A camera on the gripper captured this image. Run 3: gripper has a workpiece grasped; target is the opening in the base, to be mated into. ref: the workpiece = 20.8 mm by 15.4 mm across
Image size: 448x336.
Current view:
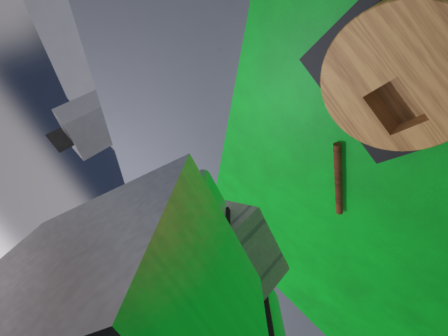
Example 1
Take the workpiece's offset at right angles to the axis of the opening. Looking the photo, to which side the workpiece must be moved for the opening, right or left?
Right
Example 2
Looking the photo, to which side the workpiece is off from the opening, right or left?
Left
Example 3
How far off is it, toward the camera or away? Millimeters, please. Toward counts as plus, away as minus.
+1 mm
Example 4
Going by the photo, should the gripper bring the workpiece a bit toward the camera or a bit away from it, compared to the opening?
A bit away from the camera, 1 mm.
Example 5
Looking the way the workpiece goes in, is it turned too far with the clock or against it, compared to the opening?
With it
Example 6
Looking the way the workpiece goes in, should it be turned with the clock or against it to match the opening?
Against it
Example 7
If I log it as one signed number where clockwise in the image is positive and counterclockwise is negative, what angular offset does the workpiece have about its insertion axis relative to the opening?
20°
